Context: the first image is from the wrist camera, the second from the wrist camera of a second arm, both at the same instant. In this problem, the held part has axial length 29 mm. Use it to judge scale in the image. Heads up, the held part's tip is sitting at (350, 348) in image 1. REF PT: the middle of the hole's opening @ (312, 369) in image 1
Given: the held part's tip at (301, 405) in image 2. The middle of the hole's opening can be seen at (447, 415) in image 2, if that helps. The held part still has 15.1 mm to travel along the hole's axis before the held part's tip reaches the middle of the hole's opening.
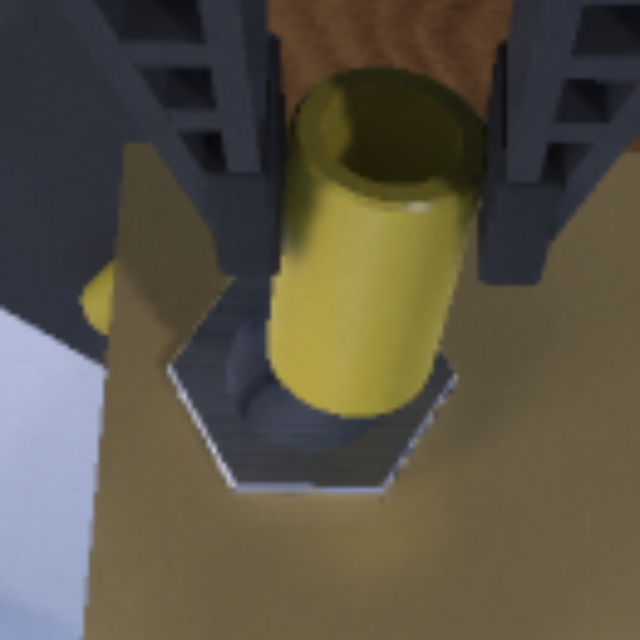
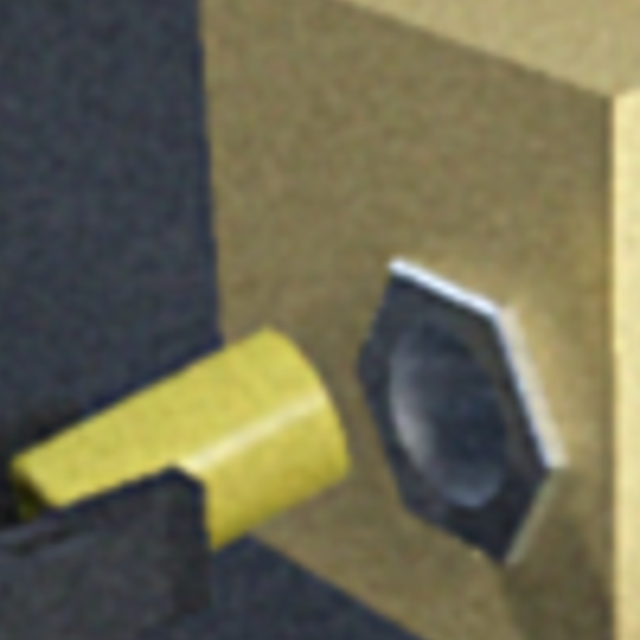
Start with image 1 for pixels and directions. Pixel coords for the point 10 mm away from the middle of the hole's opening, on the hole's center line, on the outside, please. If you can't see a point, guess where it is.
(309, 331)

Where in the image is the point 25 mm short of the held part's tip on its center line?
(384, 171)

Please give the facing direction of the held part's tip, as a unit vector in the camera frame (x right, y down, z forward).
[-0.12, 0.50, 0.86]

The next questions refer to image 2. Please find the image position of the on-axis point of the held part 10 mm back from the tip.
(218, 450)

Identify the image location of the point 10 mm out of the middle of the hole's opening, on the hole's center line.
(369, 443)

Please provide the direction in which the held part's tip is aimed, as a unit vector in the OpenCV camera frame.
[0.82, -0.46, 0.33]

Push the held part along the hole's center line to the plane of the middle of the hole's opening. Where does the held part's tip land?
(418, 364)

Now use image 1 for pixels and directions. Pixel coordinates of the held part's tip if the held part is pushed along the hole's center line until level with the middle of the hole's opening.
(350, 405)

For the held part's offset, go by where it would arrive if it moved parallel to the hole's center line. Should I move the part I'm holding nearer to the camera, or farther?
I should move it farther.

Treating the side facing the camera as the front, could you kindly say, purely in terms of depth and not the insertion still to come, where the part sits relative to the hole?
In front of it

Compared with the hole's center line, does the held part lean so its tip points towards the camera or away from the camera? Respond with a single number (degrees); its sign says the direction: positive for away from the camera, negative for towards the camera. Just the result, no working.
-13

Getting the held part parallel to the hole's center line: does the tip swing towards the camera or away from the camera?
Away

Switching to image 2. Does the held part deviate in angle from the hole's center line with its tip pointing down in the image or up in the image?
Up

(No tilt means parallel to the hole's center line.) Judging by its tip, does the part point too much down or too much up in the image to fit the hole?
up
